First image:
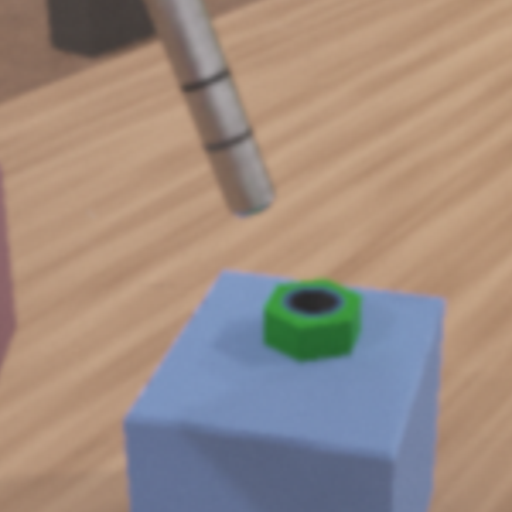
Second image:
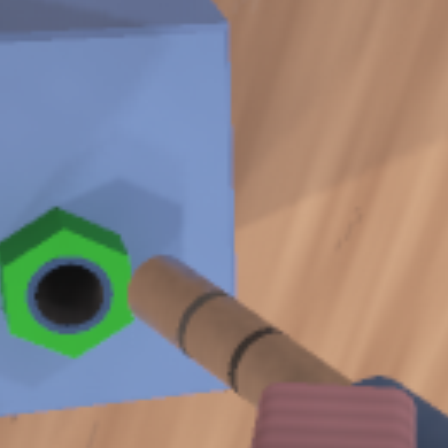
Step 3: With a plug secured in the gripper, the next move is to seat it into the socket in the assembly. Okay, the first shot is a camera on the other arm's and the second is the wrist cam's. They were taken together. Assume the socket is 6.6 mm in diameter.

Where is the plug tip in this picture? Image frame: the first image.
[255, 209]
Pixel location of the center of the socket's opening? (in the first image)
[313, 301]
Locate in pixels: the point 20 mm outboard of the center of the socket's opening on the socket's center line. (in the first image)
[314, 162]
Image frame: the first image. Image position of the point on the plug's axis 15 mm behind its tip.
[210, 94]
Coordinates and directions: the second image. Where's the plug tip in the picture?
[152, 284]
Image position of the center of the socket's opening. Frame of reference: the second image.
[69, 295]
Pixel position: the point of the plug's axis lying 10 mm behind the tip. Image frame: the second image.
[216, 330]
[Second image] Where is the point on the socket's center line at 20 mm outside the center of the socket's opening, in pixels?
[104, 391]
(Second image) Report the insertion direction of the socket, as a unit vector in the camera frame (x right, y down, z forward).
[-0.35, -0.55, 0.76]
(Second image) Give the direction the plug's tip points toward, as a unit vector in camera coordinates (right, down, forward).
[-0.66, -0.49, 0.57]
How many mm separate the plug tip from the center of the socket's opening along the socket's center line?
16.6 mm
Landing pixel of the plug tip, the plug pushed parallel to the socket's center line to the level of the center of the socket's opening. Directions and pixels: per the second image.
[118, 211]
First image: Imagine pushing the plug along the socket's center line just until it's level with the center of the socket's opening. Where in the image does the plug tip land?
[257, 326]
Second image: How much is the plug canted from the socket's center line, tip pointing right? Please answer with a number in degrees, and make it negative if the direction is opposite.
-20
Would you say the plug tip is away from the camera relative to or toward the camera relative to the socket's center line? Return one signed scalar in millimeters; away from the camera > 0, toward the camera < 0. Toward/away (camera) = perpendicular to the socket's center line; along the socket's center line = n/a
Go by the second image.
-6.4
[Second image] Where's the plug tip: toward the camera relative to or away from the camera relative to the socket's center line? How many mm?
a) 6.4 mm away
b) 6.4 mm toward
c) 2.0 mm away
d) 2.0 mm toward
b
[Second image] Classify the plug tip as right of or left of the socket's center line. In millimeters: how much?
7.4 mm right
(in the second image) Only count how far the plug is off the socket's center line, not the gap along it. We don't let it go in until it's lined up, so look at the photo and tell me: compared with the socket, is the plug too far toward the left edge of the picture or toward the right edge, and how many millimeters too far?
Toward the right edge, 7.4 mm
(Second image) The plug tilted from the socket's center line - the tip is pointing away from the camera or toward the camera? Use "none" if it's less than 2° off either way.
toward
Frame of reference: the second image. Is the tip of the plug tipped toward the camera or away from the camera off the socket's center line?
toward
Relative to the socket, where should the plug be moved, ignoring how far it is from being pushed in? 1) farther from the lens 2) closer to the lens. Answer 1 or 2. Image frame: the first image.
1
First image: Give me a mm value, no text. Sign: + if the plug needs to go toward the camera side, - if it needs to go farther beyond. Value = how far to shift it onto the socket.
-6.6
